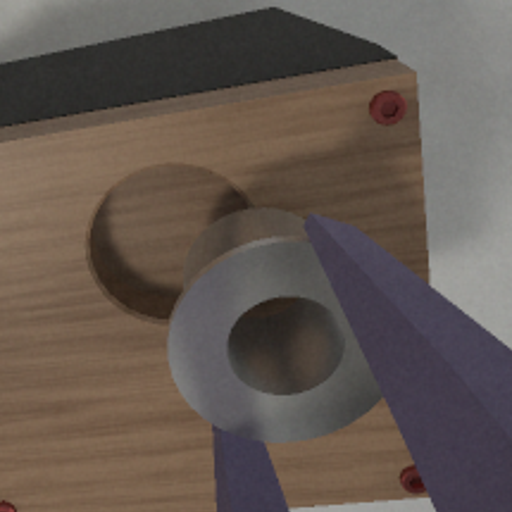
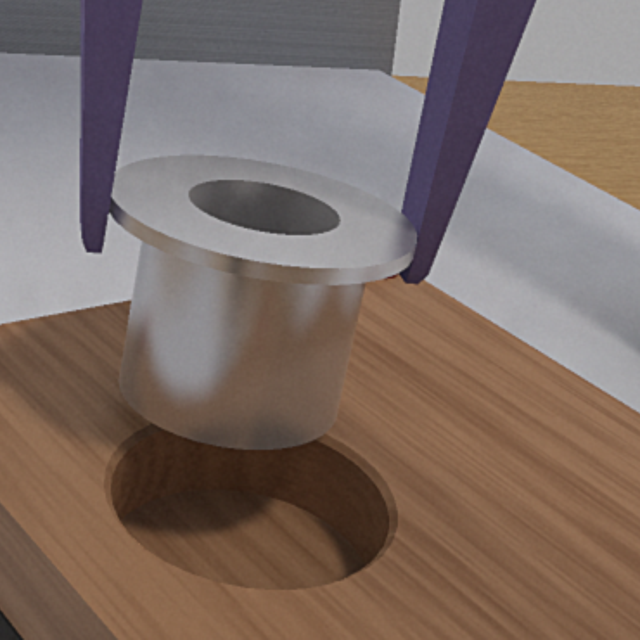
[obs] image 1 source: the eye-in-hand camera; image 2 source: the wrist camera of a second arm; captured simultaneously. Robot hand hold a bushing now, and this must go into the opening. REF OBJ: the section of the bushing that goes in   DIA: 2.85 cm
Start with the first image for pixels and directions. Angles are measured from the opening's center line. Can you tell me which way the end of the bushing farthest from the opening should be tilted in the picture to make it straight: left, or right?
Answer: Left
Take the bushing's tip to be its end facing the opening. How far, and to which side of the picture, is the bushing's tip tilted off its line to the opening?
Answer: 2° to the left
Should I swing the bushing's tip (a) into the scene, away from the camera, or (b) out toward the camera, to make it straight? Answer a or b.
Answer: a
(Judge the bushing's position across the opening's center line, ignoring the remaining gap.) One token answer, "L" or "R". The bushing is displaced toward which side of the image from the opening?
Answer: R
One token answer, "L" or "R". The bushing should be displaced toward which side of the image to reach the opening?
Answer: L
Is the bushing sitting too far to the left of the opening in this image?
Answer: No
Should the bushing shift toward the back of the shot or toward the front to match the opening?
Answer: Toward the front
